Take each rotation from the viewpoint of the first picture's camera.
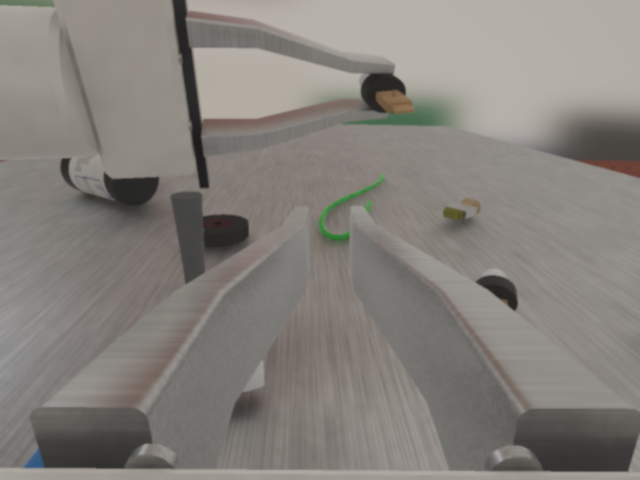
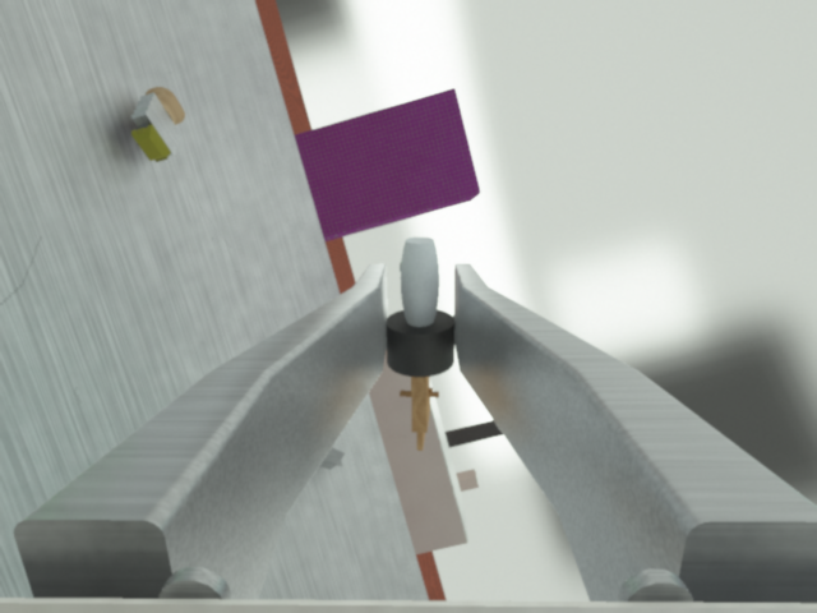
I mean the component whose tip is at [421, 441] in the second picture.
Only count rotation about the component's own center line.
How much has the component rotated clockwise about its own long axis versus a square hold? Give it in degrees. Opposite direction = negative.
-5
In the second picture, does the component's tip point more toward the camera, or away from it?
away
